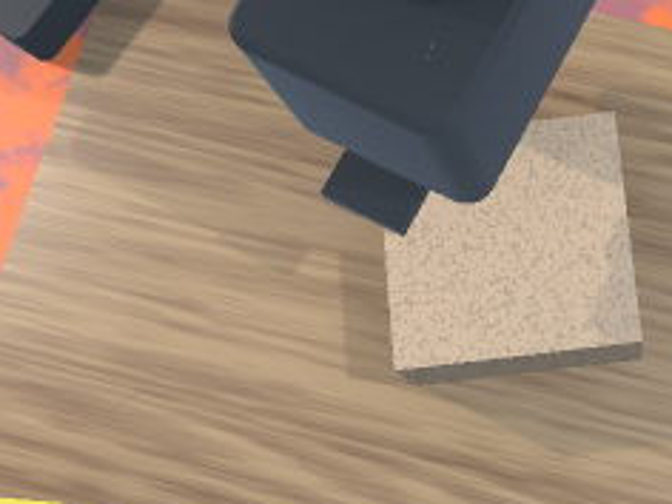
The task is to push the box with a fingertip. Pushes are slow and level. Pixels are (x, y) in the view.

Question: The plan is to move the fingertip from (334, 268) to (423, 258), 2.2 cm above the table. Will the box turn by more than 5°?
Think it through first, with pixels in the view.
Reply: In the view, it goes mostly right.
The center of mass is at (513, 252). Projected to the push's height, it's at (510, 246).
The push's line passes through the center of mass.
Pushing right, through the center of mass, slides it with almost no turn.
Answer: No
